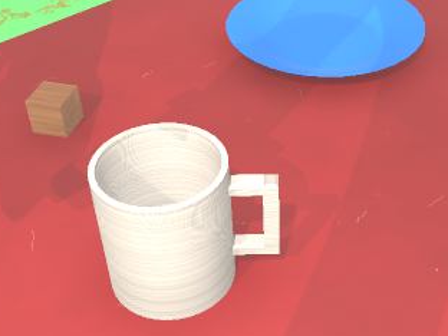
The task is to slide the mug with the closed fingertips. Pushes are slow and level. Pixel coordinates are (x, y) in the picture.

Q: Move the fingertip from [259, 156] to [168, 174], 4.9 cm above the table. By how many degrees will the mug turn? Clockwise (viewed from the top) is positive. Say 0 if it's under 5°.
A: -19
